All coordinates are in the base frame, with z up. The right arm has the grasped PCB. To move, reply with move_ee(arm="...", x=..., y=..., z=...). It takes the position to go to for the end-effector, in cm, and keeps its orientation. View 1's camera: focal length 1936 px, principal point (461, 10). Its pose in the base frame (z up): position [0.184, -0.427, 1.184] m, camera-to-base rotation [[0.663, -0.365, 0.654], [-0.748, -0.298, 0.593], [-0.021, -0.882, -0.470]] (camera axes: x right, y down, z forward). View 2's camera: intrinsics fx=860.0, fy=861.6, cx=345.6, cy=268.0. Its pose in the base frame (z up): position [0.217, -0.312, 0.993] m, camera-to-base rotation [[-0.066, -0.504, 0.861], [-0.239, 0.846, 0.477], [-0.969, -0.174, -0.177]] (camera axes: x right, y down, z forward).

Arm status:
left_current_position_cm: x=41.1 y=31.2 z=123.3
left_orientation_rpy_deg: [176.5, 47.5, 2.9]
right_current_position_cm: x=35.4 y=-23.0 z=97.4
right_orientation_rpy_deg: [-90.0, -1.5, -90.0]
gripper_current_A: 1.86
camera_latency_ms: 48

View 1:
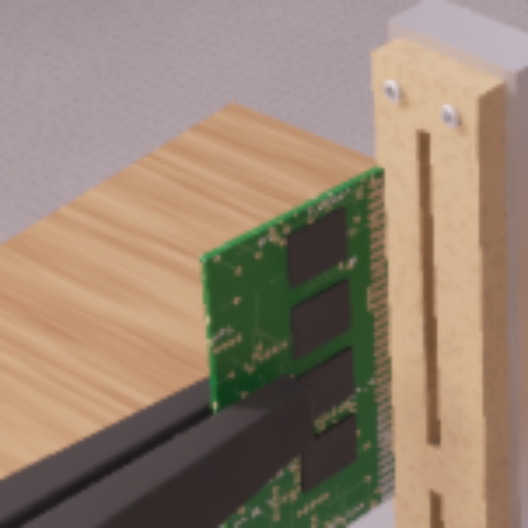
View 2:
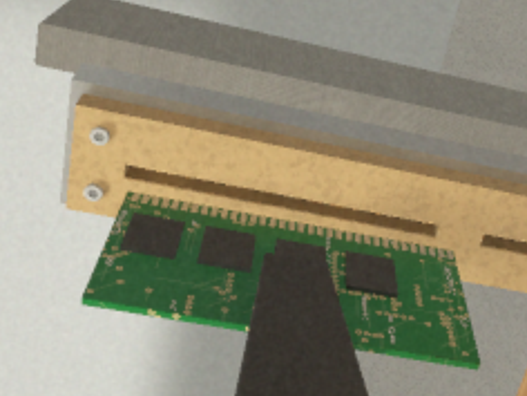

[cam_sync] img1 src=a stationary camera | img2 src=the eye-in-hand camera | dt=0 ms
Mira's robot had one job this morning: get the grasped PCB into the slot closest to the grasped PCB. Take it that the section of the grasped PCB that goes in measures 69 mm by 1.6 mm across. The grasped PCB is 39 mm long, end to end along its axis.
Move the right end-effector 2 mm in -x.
move_ee(arm="right", x=35.2, y=-23.0, z=97.4)

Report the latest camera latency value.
48 ms

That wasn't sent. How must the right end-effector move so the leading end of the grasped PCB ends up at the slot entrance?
move_ee(arm="right", x=36.6, y=-22.9, z=97.5)
